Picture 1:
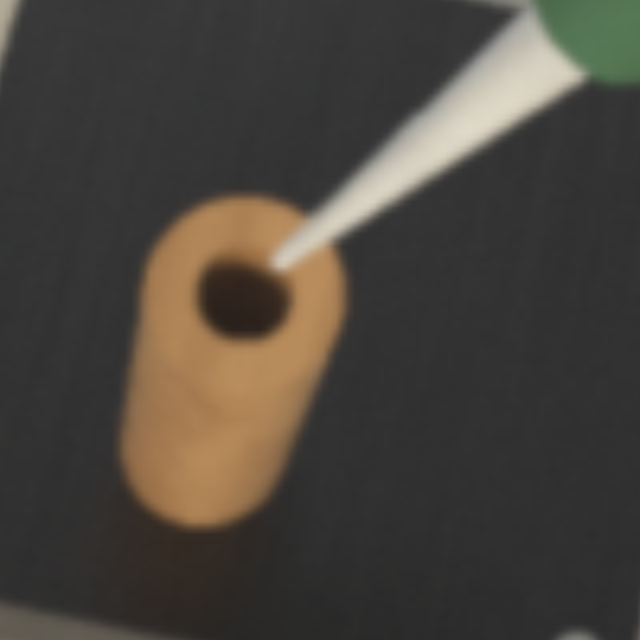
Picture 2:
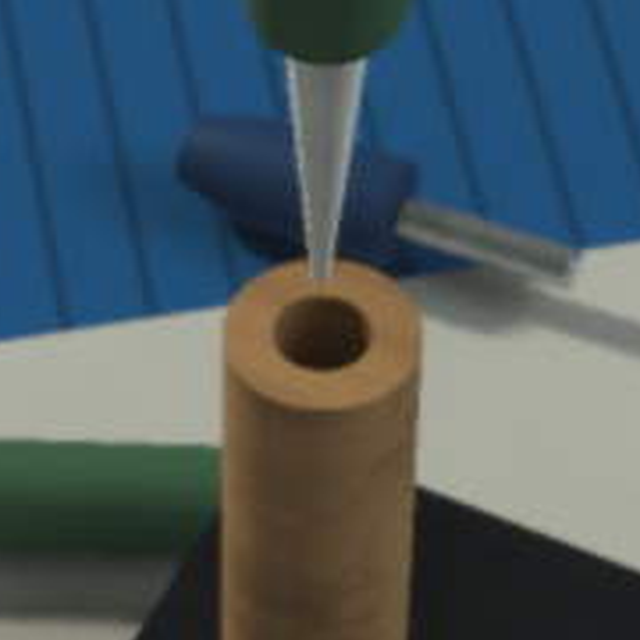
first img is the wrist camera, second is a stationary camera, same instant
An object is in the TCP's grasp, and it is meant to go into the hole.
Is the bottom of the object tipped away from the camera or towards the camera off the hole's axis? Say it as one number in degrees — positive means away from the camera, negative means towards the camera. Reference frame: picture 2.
20

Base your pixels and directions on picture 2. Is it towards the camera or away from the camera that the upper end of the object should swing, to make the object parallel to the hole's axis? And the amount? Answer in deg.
20 degrees away

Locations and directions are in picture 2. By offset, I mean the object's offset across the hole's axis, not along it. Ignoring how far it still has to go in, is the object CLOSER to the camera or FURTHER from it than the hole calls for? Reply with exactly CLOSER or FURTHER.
CLOSER

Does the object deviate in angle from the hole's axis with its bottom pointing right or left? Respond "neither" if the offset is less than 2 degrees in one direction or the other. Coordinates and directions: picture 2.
neither
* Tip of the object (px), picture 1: x=279, y=262
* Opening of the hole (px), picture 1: x=244, y=294
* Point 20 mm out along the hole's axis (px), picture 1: x=267, y=212
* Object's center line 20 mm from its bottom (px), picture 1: x=407, y=160
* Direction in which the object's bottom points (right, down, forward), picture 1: [-0.51, 0.48, 0.72]
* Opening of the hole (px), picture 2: x=322, y=333
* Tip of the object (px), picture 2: x=320, y=277
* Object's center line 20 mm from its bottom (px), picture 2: x=323, y=162
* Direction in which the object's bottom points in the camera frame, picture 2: [0.10, 0.34, 0.93]
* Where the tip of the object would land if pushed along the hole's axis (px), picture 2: x=318, y=352
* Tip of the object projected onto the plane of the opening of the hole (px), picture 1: x=270, y=292
